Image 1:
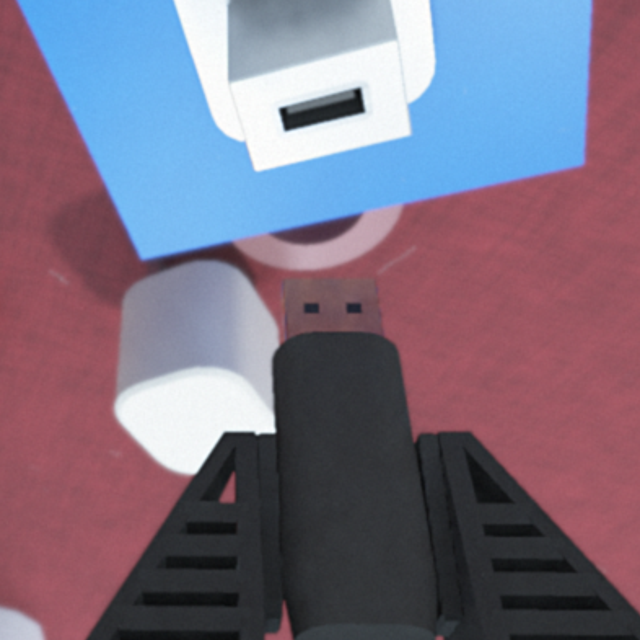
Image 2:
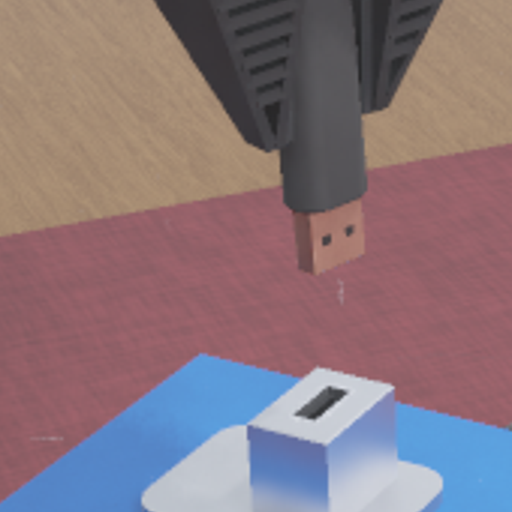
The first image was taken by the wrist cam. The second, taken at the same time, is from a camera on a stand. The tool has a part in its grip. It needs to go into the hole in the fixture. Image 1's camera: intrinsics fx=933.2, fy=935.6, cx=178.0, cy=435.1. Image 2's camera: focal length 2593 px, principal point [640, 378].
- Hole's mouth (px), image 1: [321, 110]
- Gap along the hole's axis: 30.2 mm

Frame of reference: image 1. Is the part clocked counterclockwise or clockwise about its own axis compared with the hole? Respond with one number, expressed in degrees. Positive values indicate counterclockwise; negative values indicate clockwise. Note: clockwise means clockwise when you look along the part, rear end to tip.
-16.2

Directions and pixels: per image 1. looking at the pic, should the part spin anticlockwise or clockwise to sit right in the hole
anticlockwise

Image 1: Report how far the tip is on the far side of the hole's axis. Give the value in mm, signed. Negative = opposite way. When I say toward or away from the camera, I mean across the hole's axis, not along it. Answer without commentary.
5.0

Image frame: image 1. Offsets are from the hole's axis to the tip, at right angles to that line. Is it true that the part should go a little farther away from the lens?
No
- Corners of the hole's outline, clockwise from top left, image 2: [292, 415], [328, 386], [350, 391], [315, 421]
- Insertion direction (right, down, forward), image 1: [0.02, -0.82, 0.56]
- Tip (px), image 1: [327, 289]
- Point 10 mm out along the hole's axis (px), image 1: [326, 155]
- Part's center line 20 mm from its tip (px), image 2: [322, 154]
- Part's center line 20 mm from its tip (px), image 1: [339, 408]
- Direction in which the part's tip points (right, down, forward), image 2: [0.03, 0.90, 0.44]
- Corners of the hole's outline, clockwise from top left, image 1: [276, 107], [361, 85], [366, 113], [283, 133]

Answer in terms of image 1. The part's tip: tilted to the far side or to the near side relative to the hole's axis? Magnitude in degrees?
3.4 degrees to the far side

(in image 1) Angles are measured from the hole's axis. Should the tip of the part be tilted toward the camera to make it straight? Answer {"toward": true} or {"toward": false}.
{"toward": true}

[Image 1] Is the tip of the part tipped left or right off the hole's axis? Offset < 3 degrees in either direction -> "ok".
ok

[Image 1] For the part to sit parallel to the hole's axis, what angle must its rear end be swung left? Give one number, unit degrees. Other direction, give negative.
0.5
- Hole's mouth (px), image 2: [321, 403]
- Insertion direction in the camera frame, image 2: [-0.02, 0.88, 0.48]
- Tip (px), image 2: [332, 262]
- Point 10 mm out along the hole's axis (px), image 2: [319, 354]
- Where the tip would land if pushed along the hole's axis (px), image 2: [338, 414]
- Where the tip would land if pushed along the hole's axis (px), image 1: [313, 139]
